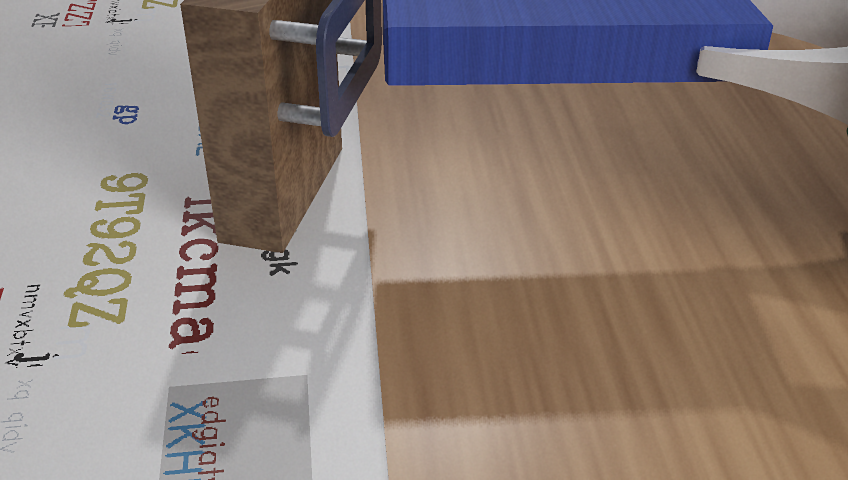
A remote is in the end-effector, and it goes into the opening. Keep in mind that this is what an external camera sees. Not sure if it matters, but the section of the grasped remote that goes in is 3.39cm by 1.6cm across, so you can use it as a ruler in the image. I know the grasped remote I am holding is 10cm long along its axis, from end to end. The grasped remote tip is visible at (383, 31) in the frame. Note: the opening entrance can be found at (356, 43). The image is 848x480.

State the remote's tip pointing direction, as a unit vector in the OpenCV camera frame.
[-1.00, 0.02, -0.05]
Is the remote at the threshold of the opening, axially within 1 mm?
no
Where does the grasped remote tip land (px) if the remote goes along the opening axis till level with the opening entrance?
(353, 27)
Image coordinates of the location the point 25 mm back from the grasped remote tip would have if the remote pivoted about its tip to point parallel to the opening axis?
(474, 41)
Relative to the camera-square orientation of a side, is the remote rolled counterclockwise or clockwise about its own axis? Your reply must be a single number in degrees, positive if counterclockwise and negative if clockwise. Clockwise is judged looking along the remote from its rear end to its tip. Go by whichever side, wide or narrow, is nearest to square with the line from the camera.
22
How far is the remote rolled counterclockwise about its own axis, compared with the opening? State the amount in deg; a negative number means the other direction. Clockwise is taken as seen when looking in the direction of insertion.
-4
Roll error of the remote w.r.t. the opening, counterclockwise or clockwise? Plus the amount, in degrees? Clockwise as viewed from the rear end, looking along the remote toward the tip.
4 deg clockwise
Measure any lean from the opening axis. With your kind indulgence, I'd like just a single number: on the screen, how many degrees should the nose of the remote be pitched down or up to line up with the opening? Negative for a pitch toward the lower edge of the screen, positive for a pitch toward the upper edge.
+7°
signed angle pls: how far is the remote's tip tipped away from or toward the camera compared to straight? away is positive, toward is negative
-15°
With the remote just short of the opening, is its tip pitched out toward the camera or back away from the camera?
Out toward the camera
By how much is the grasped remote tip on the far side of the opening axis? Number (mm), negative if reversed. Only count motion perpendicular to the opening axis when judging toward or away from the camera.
-4.5
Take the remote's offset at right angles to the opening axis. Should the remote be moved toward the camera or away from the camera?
away from the camera
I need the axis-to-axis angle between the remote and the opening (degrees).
17
